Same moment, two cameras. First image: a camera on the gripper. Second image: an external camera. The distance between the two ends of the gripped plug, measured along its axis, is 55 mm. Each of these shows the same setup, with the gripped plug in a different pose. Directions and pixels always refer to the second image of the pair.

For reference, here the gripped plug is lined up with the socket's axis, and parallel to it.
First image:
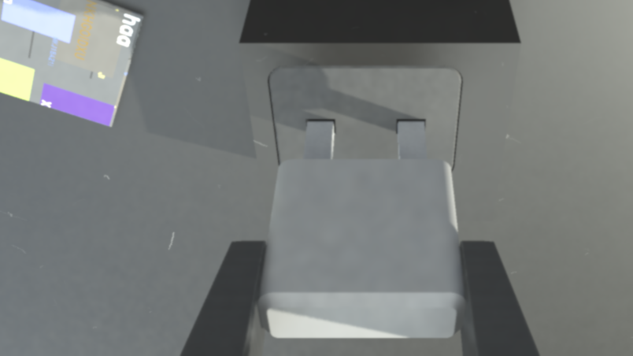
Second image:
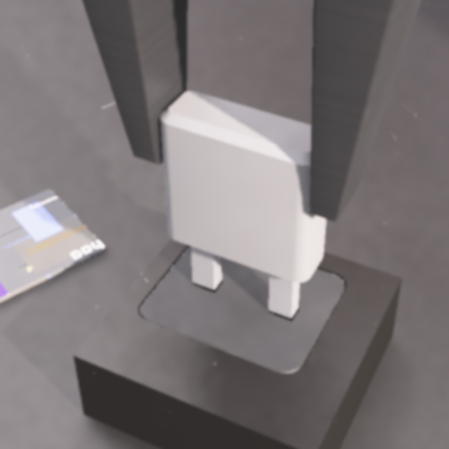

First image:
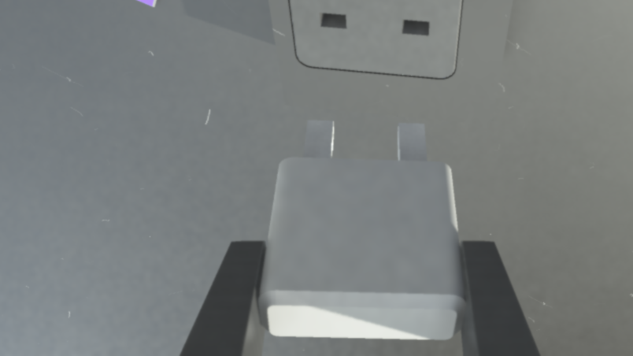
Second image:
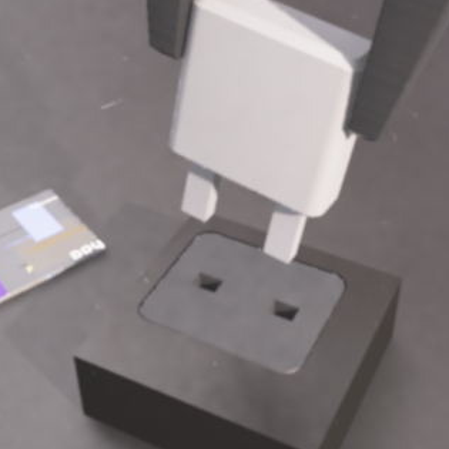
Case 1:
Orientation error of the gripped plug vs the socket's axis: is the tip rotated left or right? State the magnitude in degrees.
Left, 10°

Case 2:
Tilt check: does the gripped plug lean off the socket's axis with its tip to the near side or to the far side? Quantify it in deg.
Near side, 3°

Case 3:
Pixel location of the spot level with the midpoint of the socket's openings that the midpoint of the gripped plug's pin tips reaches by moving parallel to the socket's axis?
(237, 319)

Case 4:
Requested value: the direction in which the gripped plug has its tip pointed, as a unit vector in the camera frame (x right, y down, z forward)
[-0.22, 0.82, 0.53]

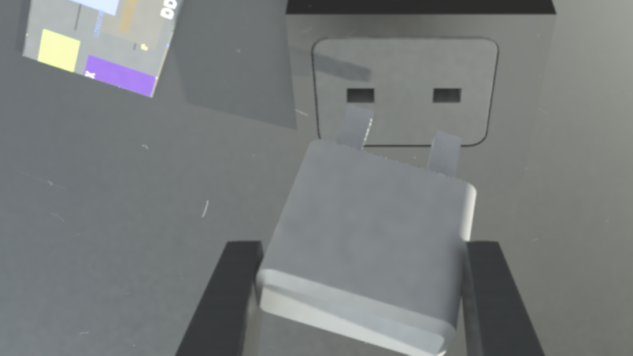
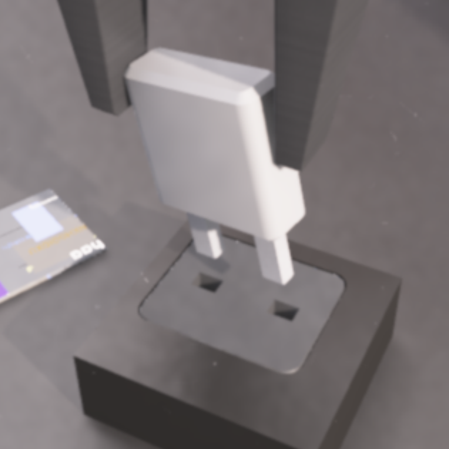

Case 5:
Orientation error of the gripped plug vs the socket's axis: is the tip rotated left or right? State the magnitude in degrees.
Right, 11°

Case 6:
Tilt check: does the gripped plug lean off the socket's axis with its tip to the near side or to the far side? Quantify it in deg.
Near side, 5°

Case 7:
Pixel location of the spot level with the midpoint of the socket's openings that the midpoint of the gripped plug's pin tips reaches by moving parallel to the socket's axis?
(243, 295)

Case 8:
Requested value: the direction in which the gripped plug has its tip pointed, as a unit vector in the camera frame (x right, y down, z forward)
[0.14, 0.84, 0.52]

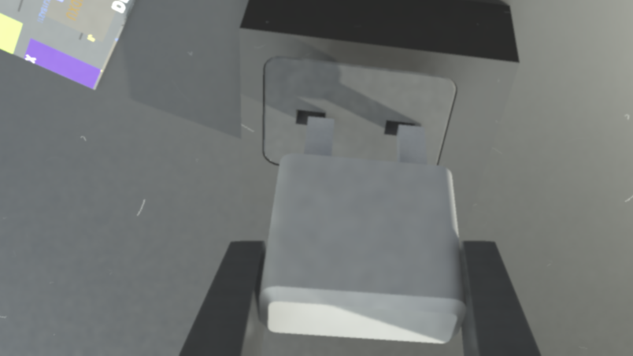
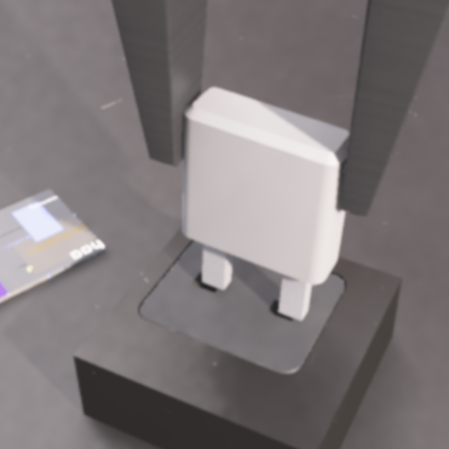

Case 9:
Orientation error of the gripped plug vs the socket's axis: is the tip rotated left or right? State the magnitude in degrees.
Left, 3°

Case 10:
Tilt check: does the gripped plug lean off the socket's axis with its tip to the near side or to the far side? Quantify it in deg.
Near side, 1°

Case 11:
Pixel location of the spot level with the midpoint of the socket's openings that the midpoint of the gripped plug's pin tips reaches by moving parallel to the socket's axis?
(254, 299)

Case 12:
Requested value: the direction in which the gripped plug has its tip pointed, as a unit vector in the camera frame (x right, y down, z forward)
[-0.10, 0.81, 0.58]
